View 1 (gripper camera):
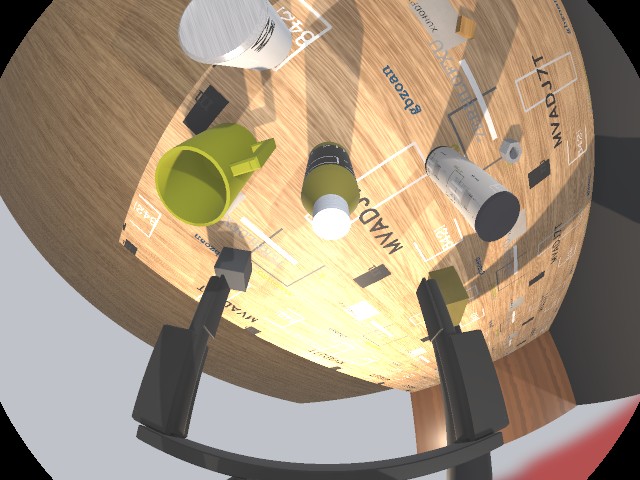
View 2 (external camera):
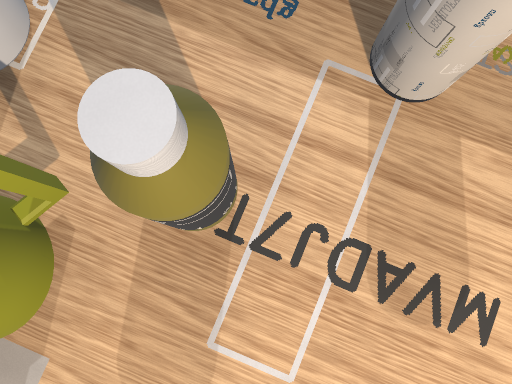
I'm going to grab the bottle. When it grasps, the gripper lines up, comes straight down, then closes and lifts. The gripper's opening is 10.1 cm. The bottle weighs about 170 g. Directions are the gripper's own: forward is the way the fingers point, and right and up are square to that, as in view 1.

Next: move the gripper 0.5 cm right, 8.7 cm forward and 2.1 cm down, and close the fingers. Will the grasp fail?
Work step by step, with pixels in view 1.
Open fingertips: (271, 221) and (387, 223)
Their height above the table: 11.3 cm
Way in: clear.
The fingers overlap it by 2.7 cm from their tips.
They meet a corner or a slope.
That's too steep for friction to hold.
Answer: Yes.

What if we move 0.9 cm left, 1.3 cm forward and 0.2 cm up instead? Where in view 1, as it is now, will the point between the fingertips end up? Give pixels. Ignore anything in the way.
(305, 265)

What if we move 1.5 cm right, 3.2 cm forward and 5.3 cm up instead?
(357, 159)
